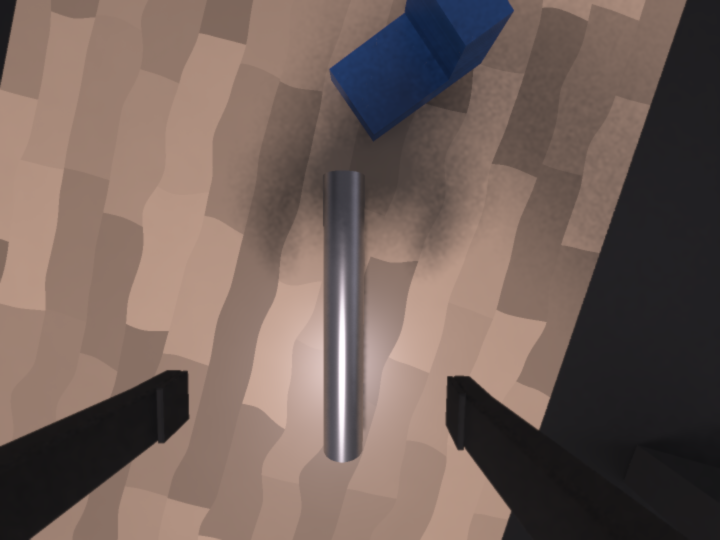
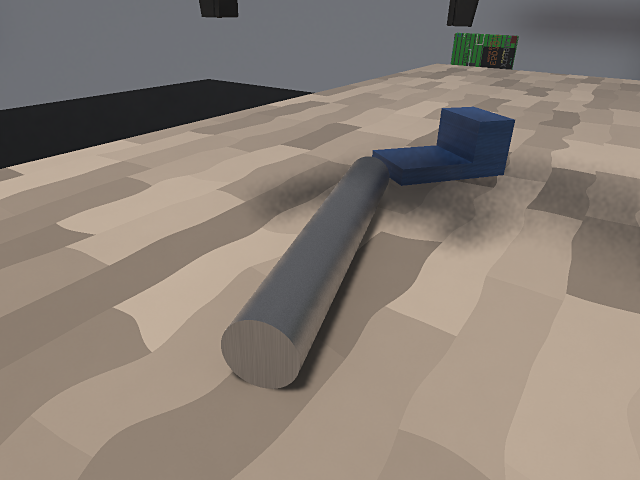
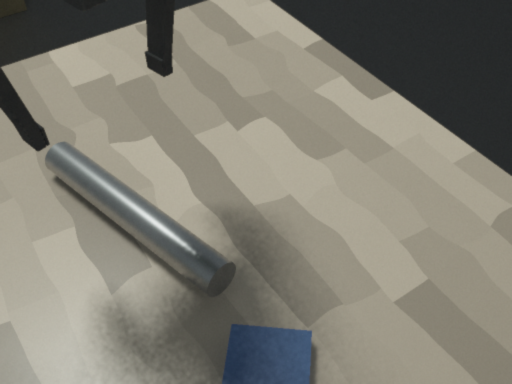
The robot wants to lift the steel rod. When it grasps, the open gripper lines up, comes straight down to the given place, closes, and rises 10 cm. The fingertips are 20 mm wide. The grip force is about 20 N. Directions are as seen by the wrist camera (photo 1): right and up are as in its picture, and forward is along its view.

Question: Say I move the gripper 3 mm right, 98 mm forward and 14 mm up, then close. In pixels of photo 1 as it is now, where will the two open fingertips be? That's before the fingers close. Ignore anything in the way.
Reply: (273, 318) and (409, 320)

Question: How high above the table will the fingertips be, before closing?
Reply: 26 mm

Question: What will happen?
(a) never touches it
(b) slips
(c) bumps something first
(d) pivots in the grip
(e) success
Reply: b
